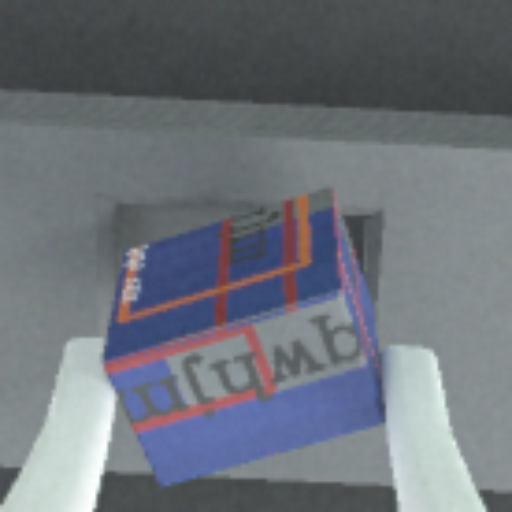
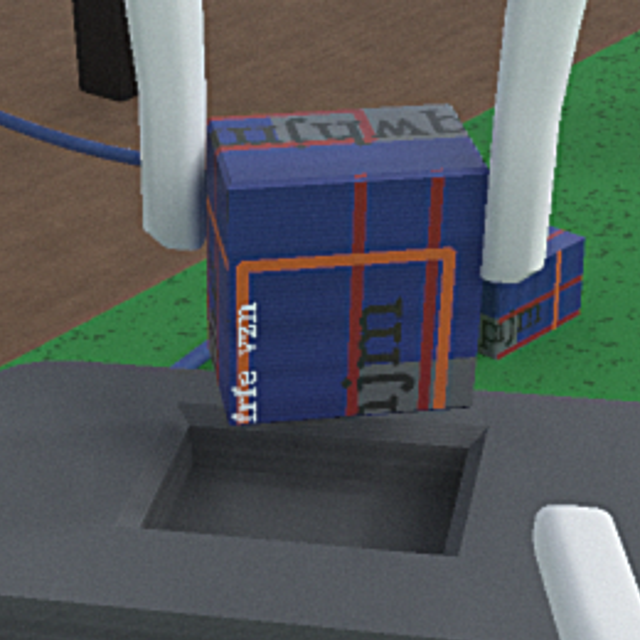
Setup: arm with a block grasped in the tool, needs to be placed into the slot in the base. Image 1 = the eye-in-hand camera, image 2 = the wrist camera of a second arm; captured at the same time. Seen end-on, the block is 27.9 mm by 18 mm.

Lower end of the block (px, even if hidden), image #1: (250, 277)
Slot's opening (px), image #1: (237, 298)
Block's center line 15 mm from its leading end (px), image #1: (249, 333)
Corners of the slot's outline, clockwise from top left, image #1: (109, 208), (368, 221), (357, 383), (114, 371)
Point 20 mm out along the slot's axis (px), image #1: (227, 367)
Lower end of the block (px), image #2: (336, 379)
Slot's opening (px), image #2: (307, 474)
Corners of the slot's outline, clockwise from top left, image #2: (188, 411), (469, 433), (442, 545), (135, 517)
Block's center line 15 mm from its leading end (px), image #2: (340, 262)
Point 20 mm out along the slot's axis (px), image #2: (304, 318)
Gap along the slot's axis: 9 mm
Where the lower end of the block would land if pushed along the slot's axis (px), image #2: (337, 444)
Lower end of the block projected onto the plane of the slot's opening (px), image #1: (254, 250)
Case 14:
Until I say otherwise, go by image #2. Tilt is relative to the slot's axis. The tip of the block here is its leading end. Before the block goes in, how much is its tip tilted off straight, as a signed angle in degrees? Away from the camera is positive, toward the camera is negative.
+2°
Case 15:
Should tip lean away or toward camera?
toward
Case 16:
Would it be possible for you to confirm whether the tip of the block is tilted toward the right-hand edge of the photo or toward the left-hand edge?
It is tilted toward the left-hand edge.
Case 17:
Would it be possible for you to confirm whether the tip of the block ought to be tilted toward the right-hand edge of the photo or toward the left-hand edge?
It ought to be tilted toward the right-hand edge.
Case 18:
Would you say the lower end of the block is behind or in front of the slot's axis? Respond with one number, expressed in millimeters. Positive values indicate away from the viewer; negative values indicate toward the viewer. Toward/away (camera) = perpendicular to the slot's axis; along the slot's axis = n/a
7
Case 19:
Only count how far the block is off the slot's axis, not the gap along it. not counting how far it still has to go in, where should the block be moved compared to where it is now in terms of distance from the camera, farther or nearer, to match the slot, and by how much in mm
nearer, 7 mm
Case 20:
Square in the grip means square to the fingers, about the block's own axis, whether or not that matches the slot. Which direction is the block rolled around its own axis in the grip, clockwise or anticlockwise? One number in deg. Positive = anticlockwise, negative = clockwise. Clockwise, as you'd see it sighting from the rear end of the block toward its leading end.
21
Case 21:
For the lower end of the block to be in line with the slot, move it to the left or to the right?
Left
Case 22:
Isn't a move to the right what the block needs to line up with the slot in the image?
No
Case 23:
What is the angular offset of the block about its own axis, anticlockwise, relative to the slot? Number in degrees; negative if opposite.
21
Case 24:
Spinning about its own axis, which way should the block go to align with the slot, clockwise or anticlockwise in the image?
It should go clockwise.
